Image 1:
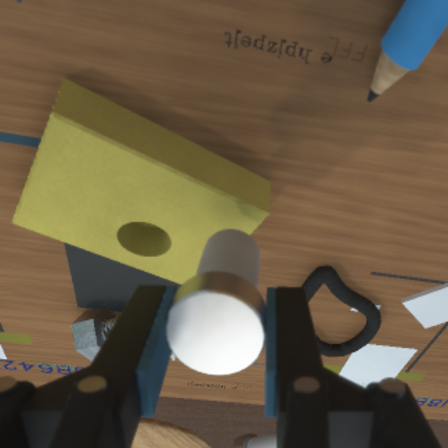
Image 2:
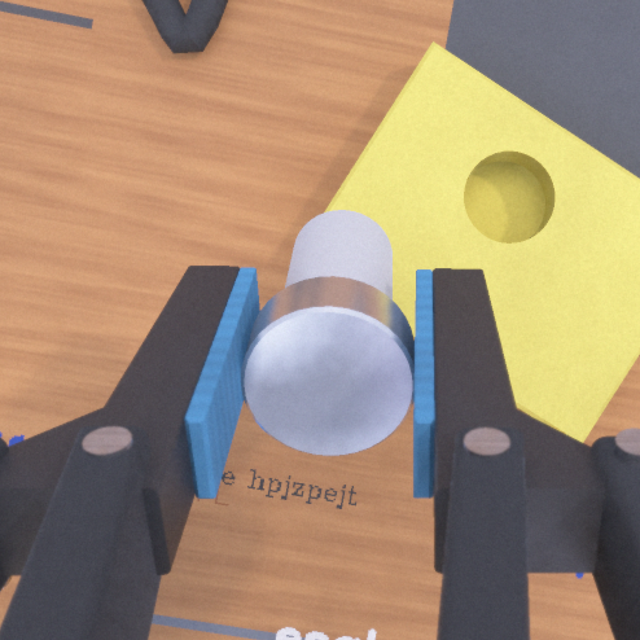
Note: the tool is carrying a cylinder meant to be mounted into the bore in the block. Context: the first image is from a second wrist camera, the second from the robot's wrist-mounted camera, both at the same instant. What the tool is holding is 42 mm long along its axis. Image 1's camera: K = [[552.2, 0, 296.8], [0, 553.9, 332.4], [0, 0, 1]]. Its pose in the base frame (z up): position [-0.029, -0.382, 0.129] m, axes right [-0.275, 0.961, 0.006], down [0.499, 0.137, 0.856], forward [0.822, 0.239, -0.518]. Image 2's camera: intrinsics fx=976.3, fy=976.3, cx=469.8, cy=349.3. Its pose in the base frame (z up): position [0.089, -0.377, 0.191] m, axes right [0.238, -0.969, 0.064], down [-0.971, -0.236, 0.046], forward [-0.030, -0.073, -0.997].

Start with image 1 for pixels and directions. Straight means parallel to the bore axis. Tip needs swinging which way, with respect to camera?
Toward the camera.

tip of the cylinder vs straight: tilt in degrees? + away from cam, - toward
+25°

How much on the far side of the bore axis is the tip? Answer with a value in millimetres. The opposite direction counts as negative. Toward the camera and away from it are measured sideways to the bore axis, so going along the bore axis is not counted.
-17.3

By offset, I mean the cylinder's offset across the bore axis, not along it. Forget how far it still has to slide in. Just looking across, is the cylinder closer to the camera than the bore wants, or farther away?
closer

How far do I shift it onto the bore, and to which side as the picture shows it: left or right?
25.9 mm to the left

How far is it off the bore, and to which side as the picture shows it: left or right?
25.9 mm to the right

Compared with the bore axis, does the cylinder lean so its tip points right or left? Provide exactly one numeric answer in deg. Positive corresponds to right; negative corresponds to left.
6
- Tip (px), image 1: (232, 255)
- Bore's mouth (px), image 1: (144, 239)
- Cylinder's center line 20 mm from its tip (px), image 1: (225, 289)
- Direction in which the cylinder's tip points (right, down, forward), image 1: [-0.01, -0.54, 0.84]
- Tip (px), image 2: (343, 256)
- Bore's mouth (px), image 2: (509, 197)
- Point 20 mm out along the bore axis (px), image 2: (522, 183)
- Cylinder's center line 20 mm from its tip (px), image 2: (337, 310)
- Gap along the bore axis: 15.0 mm
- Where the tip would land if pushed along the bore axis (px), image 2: (348, 260)
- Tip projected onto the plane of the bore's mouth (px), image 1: (234, 216)

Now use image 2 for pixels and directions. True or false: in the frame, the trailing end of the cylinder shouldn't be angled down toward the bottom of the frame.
True

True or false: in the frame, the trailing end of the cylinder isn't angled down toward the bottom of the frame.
False
